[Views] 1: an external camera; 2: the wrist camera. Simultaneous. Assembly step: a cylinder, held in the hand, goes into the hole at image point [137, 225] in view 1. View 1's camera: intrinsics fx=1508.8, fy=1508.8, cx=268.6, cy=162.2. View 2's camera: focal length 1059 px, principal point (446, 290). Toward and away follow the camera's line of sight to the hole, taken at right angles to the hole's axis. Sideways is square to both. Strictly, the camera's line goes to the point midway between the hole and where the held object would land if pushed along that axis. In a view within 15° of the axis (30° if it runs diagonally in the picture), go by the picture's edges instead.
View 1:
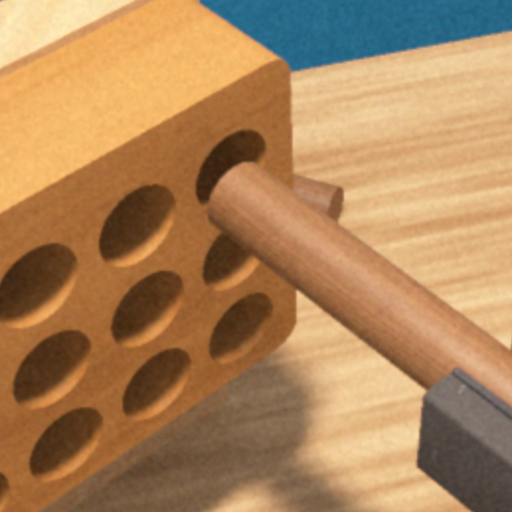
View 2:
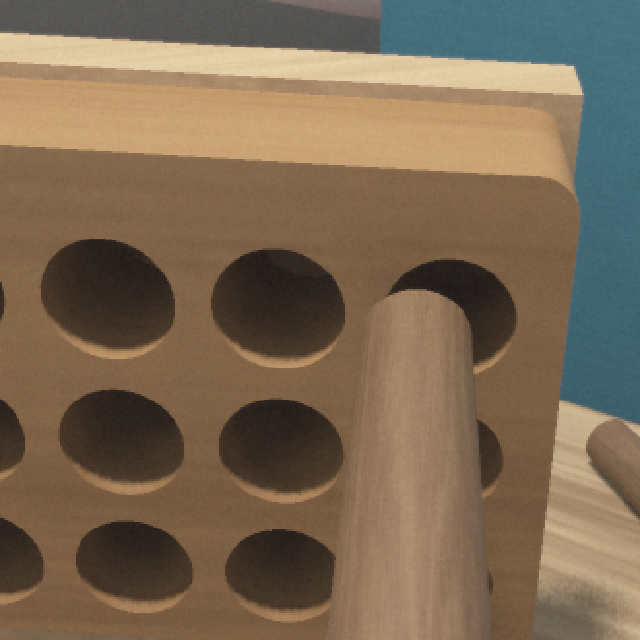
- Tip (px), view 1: (234, 194)
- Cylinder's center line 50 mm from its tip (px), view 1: (422, 336)
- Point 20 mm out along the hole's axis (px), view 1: (203, 280)
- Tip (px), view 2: (416, 338)
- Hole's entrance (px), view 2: (278, 310)
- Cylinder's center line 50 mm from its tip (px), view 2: (409, 620)
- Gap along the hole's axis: 6.1 mm
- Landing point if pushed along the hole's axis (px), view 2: (418, 317)
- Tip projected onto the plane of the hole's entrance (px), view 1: (215, 178)
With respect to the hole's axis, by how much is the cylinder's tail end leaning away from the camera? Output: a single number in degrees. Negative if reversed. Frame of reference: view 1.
+3
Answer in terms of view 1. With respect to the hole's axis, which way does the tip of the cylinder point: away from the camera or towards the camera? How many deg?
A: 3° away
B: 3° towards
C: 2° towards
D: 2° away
B
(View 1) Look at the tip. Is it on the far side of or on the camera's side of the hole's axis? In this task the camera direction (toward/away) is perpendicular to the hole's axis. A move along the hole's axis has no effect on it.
Far side
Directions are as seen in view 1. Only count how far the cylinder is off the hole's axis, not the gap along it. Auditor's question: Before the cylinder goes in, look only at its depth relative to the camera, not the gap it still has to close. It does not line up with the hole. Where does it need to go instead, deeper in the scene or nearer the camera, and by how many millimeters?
Nearer the camera, 10.0 mm
